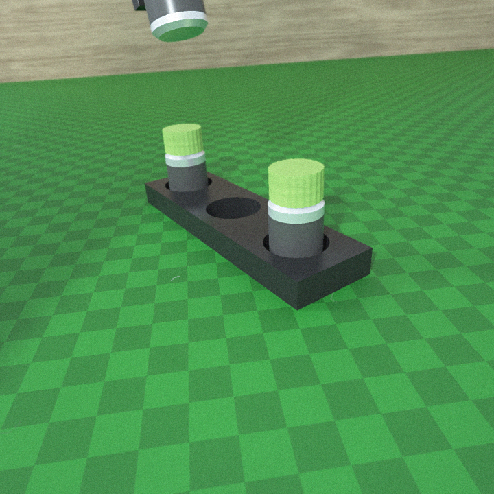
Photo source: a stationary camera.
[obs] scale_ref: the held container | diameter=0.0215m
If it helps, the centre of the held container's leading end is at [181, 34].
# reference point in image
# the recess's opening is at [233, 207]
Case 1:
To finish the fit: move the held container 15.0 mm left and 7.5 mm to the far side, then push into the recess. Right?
Not yet. That move goes the wrong way. Tilt the held container's top 7 deg right and 15 deg to the near side, pivoting on its lower end. Move the held container 15.0 mm right and 7.5 mm to the far side. Then slide it straight in.
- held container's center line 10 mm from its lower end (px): [175, 5]
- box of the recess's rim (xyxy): [205, 197, 260, 218]
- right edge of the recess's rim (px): [260, 204]
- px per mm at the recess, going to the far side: 0.8
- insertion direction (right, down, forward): [0.05, 0.88, 0.47]
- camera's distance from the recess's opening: 20.3 cm
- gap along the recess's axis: 75.4 mm
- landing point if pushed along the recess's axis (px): [202, 216]
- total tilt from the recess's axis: 17 deg
